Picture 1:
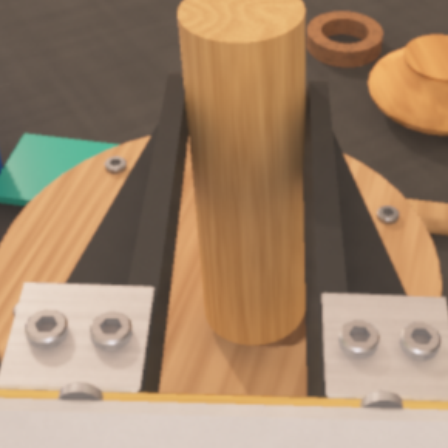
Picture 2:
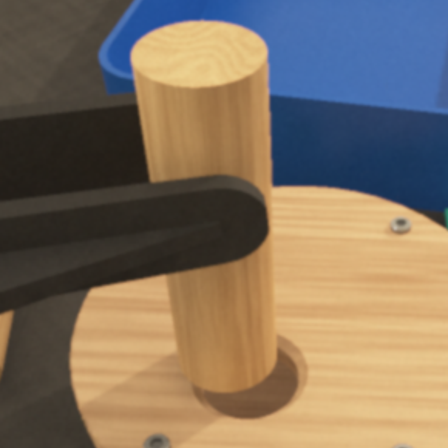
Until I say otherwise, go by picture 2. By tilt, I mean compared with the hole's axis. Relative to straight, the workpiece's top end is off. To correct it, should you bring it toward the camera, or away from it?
toward
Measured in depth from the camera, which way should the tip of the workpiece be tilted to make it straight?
Away from the camera
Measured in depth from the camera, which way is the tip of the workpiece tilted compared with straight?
Toward the camera
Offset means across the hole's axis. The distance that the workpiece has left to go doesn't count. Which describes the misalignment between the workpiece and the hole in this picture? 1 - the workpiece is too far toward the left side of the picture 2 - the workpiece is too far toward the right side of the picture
1
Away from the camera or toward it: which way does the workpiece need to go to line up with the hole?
toward
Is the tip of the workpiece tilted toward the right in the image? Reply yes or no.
no
